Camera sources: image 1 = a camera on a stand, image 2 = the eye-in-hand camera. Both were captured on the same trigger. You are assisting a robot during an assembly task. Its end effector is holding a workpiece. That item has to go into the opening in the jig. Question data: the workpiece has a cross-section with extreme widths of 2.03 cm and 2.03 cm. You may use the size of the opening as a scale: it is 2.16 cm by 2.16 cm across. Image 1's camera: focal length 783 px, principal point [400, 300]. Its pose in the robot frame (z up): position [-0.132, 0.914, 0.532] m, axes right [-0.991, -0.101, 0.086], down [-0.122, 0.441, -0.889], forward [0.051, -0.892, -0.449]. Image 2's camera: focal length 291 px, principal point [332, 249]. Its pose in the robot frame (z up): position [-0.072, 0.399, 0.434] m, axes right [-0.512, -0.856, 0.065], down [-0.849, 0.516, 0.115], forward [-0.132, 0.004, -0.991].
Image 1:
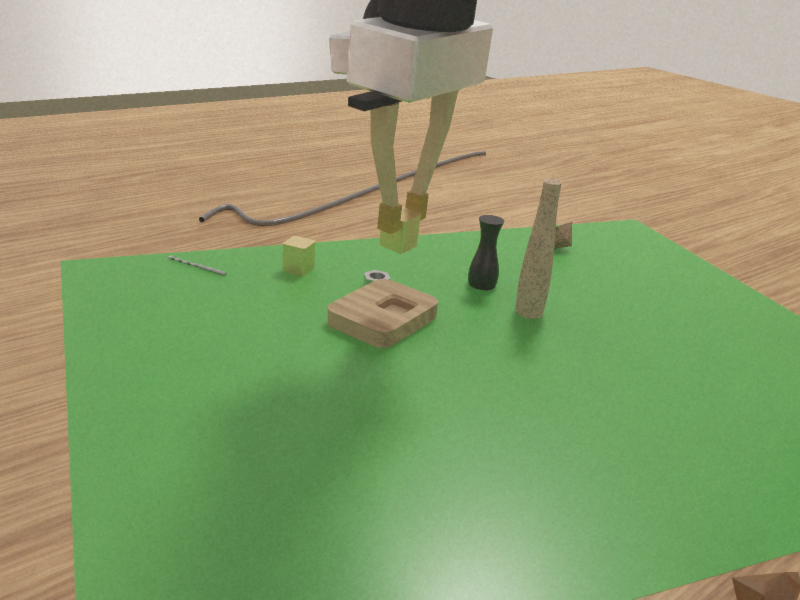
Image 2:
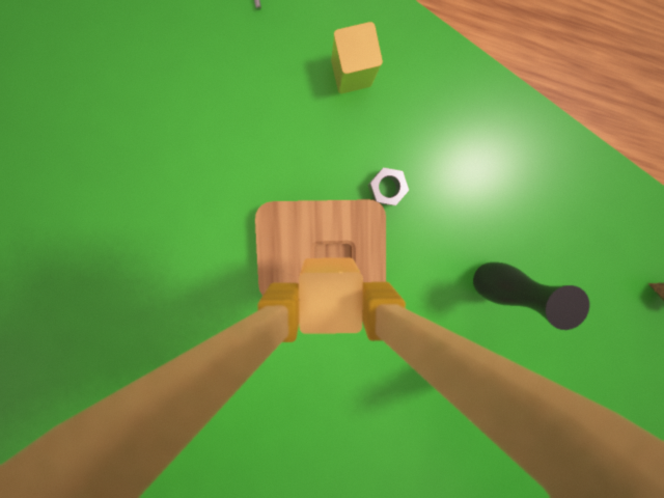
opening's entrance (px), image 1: [396, 304]
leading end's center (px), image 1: [398, 245]
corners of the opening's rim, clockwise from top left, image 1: [376, 304], [393, 294], [416, 304], [400, 313]
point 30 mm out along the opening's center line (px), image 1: [400, 266]
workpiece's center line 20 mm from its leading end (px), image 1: [401, 219]
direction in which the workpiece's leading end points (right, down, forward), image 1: [-0.10, 0.86, 0.49]
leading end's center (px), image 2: [329, 282]
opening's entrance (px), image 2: [333, 263]
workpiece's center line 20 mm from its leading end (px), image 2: [330, 299]
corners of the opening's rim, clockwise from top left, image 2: [314, 244], [352, 243], [352, 281], [315, 282]
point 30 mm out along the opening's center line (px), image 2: [338, 273]
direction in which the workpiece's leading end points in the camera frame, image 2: [-0.03, -0.16, 0.99]
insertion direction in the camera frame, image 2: [-0.06, -0.12, 0.99]
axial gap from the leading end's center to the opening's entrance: 48 mm
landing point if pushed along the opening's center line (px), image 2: [324, 263]
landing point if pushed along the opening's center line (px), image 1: [392, 306]

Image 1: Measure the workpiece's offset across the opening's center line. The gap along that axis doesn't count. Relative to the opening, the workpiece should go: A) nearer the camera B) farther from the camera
B

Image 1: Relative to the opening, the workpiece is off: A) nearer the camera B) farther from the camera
A

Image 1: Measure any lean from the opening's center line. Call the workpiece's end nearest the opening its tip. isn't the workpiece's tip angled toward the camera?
no

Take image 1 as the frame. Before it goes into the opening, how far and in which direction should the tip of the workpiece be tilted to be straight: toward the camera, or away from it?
3° toward the camera

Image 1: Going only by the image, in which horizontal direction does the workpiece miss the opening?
Leftward

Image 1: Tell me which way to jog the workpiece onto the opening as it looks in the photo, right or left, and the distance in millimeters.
Right, 3 millimeters

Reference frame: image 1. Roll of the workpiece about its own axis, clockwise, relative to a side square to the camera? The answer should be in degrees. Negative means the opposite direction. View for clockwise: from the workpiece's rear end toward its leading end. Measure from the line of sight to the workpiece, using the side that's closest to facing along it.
34

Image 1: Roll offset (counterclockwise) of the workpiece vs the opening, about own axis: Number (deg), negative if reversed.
-1

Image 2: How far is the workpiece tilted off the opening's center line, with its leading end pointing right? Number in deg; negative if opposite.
2

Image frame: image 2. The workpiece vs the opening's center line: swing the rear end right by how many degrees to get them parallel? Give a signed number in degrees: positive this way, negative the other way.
2
